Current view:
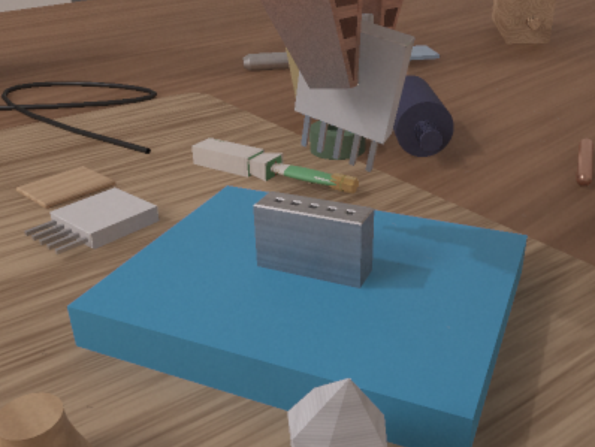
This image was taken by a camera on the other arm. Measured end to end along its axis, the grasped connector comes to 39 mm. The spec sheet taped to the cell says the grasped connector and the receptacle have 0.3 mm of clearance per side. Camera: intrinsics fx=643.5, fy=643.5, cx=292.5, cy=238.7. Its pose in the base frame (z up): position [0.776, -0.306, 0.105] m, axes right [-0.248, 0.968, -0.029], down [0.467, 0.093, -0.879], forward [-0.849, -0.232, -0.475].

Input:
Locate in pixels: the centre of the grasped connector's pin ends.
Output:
[336, 157]
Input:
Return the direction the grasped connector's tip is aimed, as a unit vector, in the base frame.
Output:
[-0.21, -0.19, -0.96]
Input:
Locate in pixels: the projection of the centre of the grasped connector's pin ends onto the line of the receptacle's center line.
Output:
[312, 184]
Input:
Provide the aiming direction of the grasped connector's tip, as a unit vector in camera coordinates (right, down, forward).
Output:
[-0.10, 0.73, 0.68]
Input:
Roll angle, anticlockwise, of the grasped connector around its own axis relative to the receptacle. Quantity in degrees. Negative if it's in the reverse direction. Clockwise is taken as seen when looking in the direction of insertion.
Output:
-3
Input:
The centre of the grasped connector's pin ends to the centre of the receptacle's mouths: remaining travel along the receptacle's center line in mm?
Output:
6.2 mm
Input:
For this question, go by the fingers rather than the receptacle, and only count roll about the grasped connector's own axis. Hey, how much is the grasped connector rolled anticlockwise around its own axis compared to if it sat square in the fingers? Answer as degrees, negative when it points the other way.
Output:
2
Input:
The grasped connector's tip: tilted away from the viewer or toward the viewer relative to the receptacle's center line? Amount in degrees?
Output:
Away, 14°
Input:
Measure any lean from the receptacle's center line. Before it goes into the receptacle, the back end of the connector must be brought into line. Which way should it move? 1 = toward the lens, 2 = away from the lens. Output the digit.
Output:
2
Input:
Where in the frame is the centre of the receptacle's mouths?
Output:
[313, 205]
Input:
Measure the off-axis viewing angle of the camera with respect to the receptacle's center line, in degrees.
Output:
65°
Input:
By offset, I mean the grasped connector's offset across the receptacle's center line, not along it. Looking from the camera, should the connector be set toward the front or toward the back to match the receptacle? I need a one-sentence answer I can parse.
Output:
It should be set toward the front.
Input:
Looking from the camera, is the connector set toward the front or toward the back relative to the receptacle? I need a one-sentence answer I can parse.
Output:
It is set toward the back.
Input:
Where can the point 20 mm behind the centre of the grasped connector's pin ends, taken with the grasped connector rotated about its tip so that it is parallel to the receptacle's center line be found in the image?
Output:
[336, 87]
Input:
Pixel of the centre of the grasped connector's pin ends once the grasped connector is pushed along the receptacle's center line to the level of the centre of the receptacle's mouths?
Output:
[336, 177]
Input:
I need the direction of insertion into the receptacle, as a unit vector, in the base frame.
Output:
[0.00, 0.00, -1.00]
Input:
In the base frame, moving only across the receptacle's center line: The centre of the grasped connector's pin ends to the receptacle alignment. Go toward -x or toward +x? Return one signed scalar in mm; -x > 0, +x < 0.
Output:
-19.8
